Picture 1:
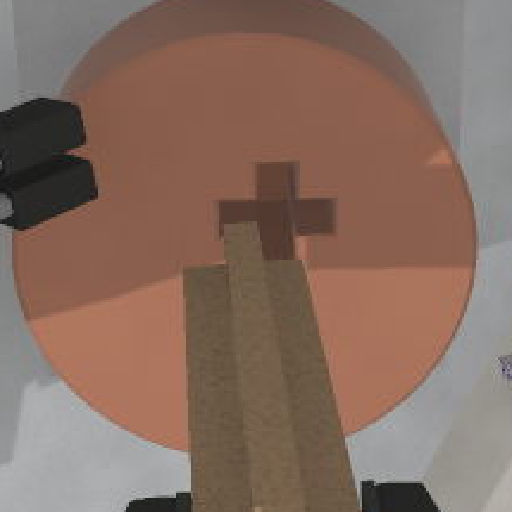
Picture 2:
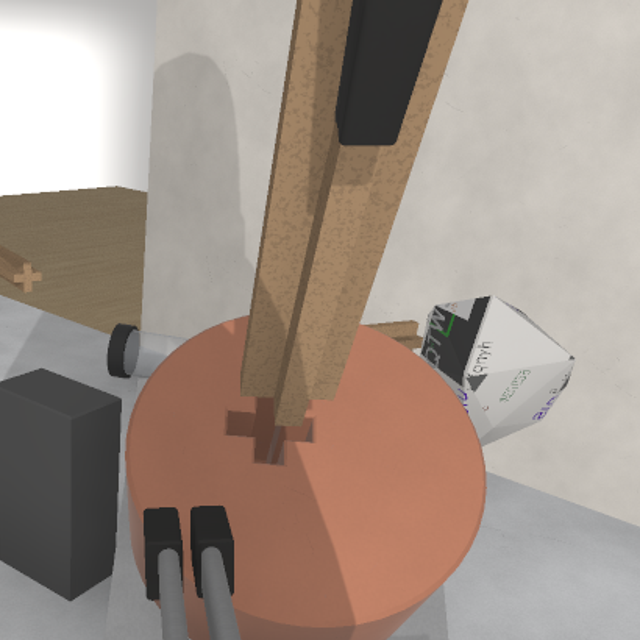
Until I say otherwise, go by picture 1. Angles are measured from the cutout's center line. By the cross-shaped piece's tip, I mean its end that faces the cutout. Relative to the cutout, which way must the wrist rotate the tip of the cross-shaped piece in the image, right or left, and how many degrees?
Right, 3 degrees
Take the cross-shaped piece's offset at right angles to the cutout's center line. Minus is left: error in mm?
-6.7 mm
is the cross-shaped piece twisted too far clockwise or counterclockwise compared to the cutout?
counterclockwise
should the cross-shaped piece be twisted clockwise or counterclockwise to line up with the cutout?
clockwise
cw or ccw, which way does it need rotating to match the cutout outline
cw
